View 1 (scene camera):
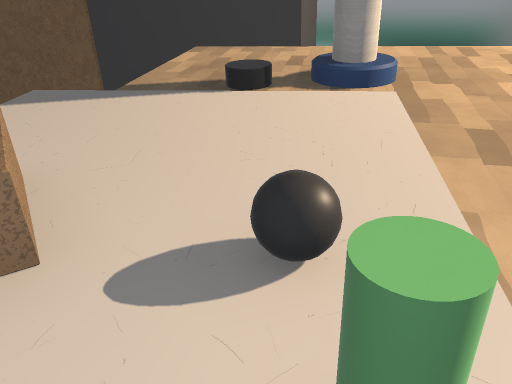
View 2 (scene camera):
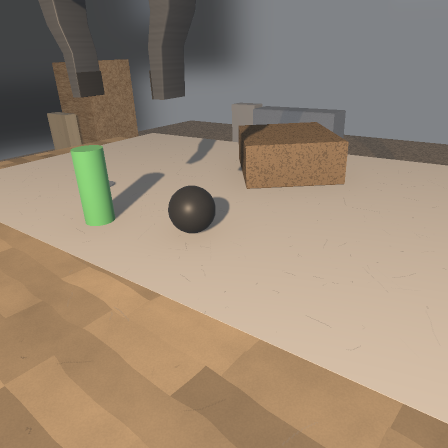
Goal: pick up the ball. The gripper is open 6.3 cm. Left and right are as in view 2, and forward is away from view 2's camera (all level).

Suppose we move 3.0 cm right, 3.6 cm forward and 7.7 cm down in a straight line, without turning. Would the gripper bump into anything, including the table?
No.
